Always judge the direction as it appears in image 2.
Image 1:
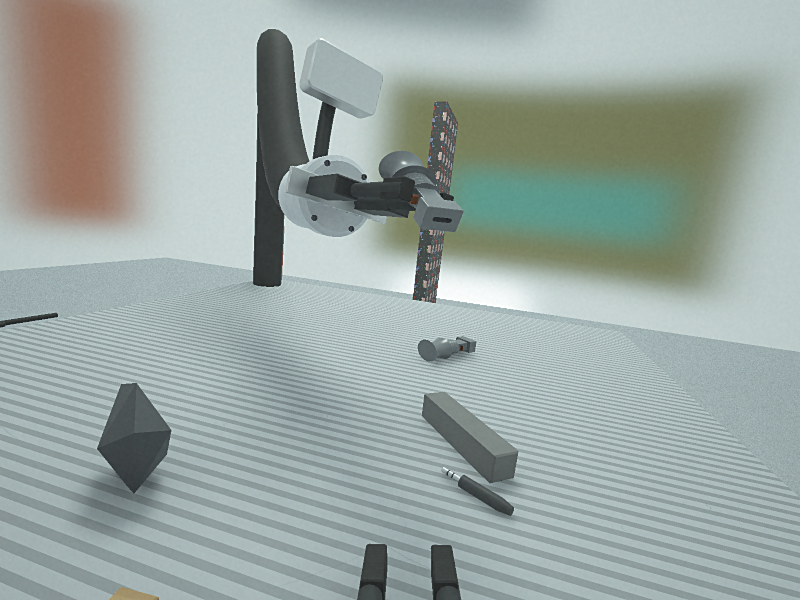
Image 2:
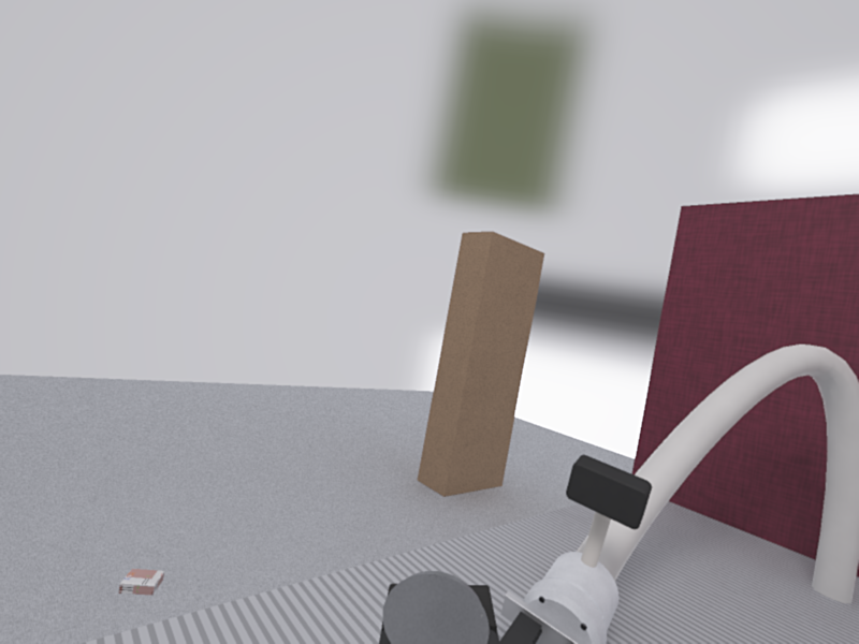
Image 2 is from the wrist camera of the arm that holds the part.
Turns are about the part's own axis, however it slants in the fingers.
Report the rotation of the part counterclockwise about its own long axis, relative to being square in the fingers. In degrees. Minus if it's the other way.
-12.8

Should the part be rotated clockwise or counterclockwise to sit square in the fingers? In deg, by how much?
counterclockwise, 12.8°
